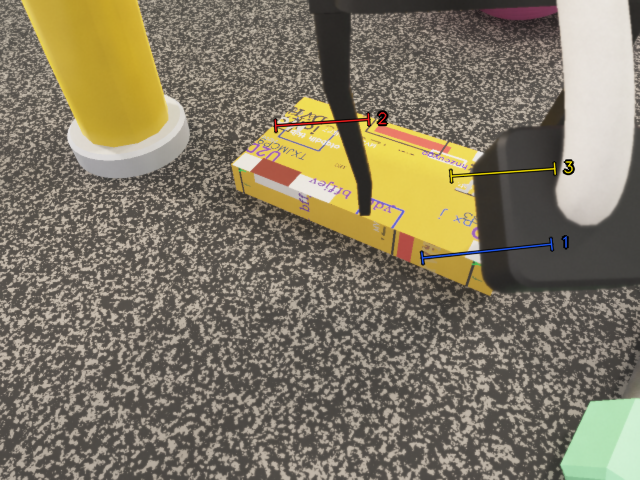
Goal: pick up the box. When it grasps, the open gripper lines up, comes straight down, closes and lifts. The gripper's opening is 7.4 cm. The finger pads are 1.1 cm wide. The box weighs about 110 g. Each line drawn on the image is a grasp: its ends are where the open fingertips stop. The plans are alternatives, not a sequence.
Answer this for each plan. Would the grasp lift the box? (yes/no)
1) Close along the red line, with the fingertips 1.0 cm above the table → no
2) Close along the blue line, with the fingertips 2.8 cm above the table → no
